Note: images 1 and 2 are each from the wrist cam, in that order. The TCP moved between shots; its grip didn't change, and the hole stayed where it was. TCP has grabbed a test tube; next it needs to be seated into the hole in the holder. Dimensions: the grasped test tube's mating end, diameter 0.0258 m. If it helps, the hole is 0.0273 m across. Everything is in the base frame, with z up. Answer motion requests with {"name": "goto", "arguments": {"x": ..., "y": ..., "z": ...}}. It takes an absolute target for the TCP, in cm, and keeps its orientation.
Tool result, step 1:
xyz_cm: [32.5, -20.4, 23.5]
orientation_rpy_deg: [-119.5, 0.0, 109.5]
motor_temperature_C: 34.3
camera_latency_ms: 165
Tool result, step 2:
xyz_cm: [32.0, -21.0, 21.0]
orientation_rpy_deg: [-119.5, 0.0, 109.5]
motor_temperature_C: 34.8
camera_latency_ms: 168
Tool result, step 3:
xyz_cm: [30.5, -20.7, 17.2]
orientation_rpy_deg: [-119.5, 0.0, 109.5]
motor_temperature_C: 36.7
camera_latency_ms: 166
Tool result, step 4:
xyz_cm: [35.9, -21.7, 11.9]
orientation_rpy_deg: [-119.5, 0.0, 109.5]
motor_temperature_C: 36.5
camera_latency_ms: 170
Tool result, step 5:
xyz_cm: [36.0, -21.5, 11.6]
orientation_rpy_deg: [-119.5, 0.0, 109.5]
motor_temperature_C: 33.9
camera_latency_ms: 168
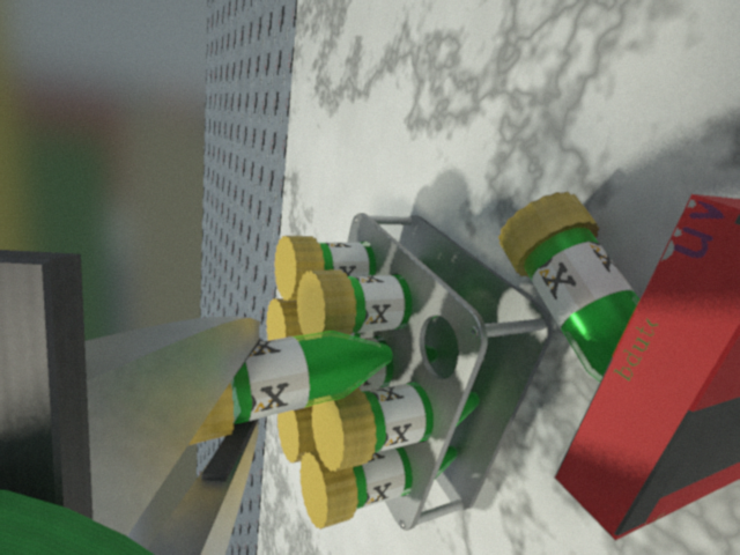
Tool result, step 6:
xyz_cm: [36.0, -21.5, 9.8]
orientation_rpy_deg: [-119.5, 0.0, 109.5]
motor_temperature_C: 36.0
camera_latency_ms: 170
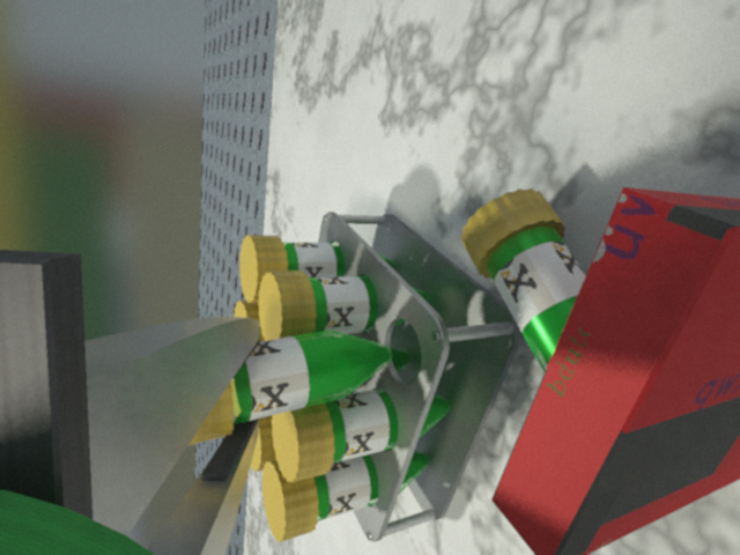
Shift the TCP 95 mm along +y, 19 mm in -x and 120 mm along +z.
{"name": "goto", "arguments": {"x": 34.1, "y": -12.0, "z": 21.8}}
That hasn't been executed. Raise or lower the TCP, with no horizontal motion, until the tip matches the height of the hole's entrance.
{"name": "goto", "arguments": {"x": 36.0, "y": -21.5, "z": 9.3}}
